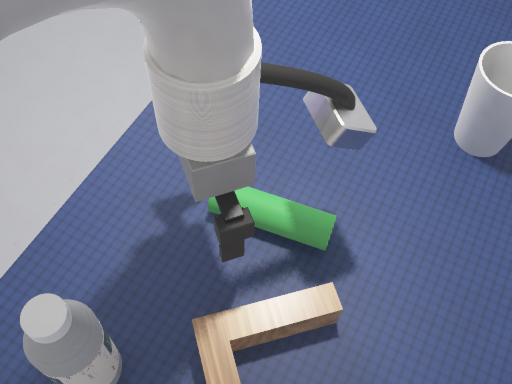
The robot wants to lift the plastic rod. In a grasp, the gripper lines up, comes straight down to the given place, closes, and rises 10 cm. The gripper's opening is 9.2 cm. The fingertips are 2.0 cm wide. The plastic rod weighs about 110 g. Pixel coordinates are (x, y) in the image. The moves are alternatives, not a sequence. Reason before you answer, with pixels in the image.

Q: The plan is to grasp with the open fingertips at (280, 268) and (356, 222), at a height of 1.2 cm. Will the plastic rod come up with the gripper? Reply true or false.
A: Way in: clear.
The fingers overlap it by 2.4 cm from their tips.
They meet a corner or a slope.
That's too steep for friction to hold.
Answer: false

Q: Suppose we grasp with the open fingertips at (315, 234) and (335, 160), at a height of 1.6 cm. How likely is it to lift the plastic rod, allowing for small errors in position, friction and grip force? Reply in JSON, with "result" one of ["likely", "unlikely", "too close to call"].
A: Way in: a finger hits the plastic rod at (327, 228).
Answer: {"result": "unlikely"}

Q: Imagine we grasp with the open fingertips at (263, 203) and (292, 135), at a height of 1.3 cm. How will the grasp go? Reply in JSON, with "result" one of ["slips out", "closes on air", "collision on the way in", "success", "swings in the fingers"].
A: Way in: a finger hits the plastic rod at (271, 200).
Answer: {"result": "collision on the way in"}

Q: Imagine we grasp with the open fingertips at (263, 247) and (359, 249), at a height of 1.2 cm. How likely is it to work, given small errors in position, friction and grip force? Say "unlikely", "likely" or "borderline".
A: Way in: clear.
The fingers overlap it by 2.3 cm from their tips.
They only catch its edge, so the first finger pushes it aside.
Answer: unlikely

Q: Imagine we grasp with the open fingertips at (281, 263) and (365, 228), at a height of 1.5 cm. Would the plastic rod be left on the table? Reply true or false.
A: Way in: clear.
The fingers overlap it by 2.1 cm from their tips.
They meet a corner or a slope.
That's too steep for friction to hold.
Answer: true

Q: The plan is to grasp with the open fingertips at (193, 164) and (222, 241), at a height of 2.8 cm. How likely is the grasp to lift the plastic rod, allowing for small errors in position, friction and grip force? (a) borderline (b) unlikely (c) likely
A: Way in: clear.
The fingers overlap it by 0.8 cm from their tips.
They meet a corner or a slope.
That's too steep for friction to hold.
Answer: b
